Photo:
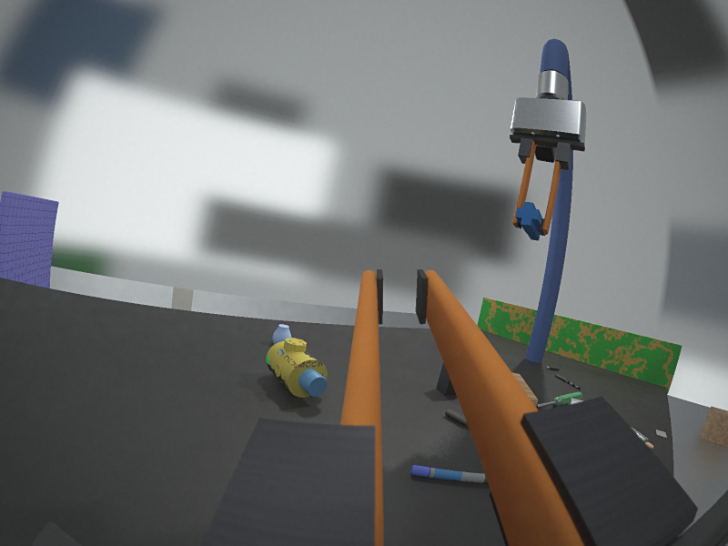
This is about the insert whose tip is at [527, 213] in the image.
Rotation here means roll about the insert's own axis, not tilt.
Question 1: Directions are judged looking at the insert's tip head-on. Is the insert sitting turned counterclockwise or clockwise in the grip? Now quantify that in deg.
counterclockwise, 6°
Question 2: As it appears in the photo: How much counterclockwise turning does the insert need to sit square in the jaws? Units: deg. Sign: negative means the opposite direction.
-6
